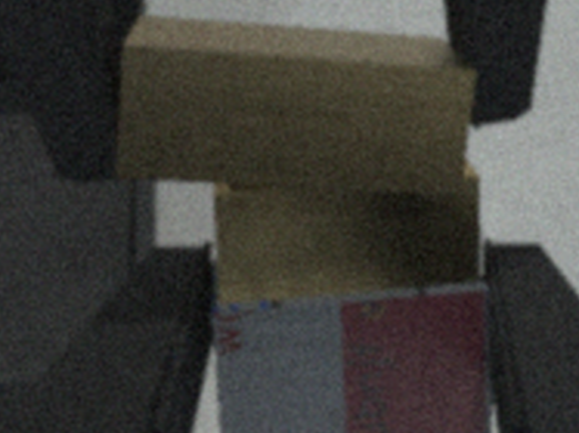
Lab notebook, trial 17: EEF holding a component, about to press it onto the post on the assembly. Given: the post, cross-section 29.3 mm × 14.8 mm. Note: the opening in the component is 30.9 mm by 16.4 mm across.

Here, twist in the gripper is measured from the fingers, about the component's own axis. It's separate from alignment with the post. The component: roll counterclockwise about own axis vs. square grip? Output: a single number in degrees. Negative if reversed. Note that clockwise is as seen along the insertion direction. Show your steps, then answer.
Across its leading end, its midline runs from [125, 152] to [444, 169]
Square in the fingers, that would run from [125, 152] to [444, 169]
So it's rolled about 0°
So: 0
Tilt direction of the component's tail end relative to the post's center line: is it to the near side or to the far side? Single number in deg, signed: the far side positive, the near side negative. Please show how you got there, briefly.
If it were straight, the component would be seen about 74° from end-on
It's seen about 75° from end-on
Its tail end leans 75 - 74 = 1° to the far side, so its leading end points to the near side
So: 1
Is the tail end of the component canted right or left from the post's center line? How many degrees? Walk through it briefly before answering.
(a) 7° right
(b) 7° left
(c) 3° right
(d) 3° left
Leading end at [288, 161]
10 mm back along its center line: [295, 72]
If it were straight, that would be at [283, 72]
The difference has a component of 11.6 px right
At about 9.21 px/mm, that's 11.6 / 9.21 = 1.3 mm
Its tail end leans asin(1.3 / 10) = 7° that way, so its leading end points left
So: a
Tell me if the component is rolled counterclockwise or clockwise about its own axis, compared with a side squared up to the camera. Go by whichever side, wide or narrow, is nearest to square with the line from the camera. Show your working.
Across its leading end, its midline runs from [125, 152] to [444, 169]
Square to the camera, that would run from [126, 149] to [445, 172]
So it's rolled about 4° counterclockwise
So: counterclockwise
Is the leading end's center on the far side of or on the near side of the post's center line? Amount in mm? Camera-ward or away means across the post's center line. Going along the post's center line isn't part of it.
near side, 4.9 mm
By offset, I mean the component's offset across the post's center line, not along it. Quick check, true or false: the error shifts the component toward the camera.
True
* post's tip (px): [342, 166]
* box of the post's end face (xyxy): [212, 142, 479, 195]
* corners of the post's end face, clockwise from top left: [214, 158], [454, 142], [479, 176], [212, 195]
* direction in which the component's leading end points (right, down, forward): [-0.10, 0.98, 0.15]
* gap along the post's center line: 2.4 mm
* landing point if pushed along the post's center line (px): [289, 182]
